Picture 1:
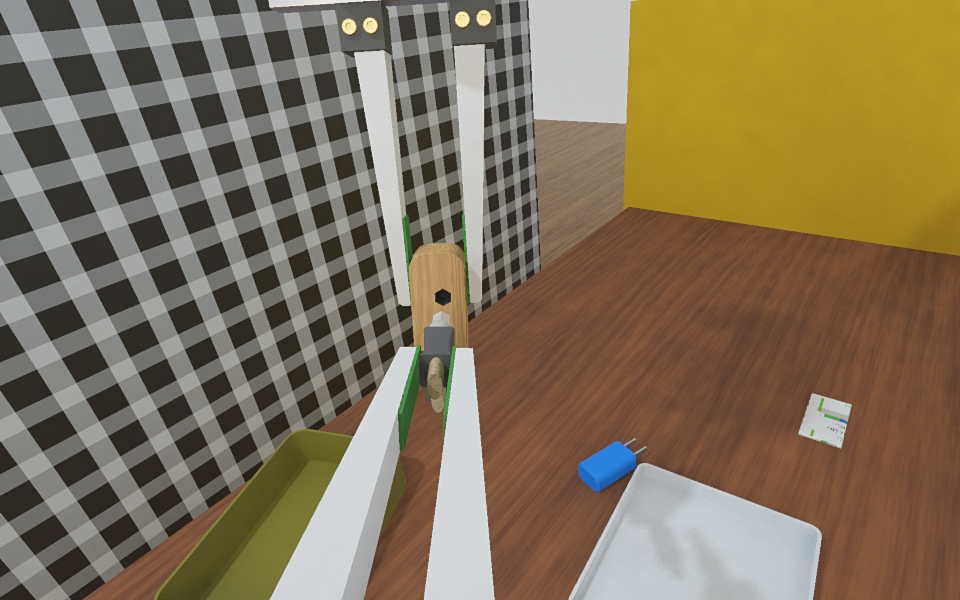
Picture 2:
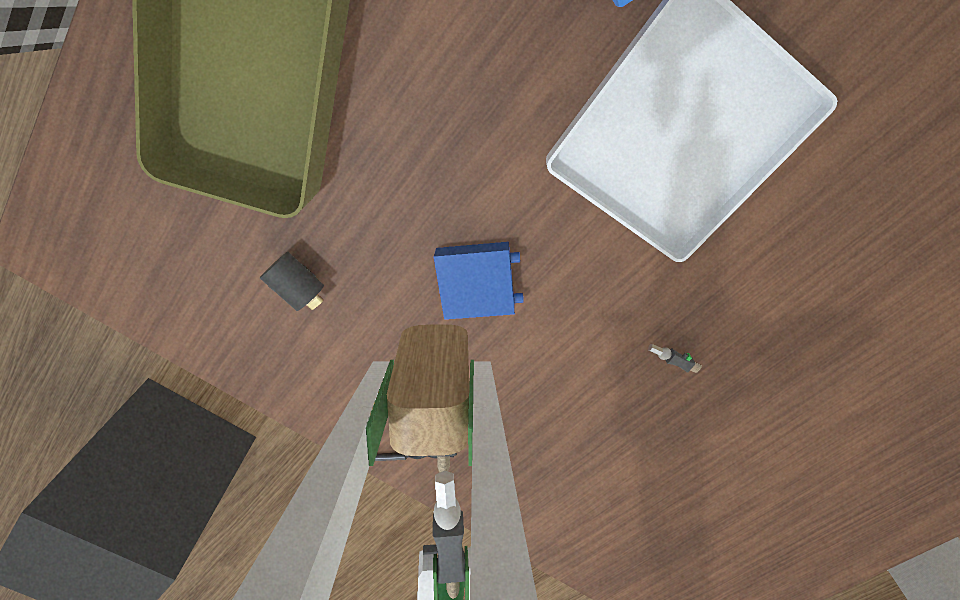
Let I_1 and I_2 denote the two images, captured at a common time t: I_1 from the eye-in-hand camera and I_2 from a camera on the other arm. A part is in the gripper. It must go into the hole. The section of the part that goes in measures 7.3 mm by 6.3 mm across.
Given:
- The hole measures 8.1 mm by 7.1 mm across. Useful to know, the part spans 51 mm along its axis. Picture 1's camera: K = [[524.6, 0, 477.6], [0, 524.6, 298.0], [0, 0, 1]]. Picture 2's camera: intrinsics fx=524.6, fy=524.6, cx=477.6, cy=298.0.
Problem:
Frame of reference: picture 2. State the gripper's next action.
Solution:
Swing the part's rear end 2° to the left, pivoting on its tip. Twist it 2° anticlockwise, as seen from its rear end. Move the part 1.3 mm to the left. Then push it straight in.
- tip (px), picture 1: (441, 319)
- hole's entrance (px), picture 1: (442, 297)
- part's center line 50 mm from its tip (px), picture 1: (435, 384)
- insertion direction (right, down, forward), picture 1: [0.02, -0.36, 0.93]
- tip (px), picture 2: (444, 477)
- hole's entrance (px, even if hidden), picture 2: (438, 416)
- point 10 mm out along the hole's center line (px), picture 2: (439, 442)
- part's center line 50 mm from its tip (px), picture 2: (453, 585)
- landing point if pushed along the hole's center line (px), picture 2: (442, 416)
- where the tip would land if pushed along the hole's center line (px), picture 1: (446, 297)
